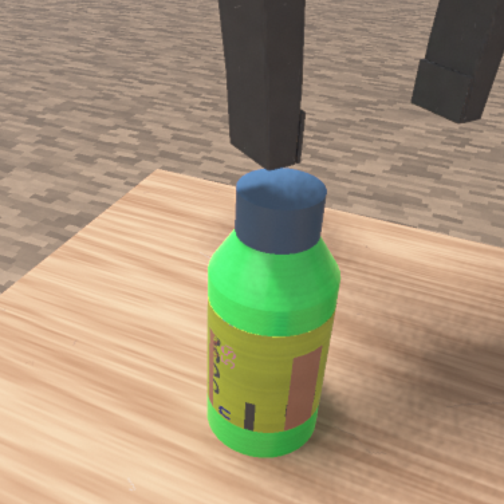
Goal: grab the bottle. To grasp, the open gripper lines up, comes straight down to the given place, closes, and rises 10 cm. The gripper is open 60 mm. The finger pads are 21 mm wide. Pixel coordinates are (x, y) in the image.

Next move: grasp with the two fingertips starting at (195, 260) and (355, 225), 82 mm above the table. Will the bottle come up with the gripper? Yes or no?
Yes
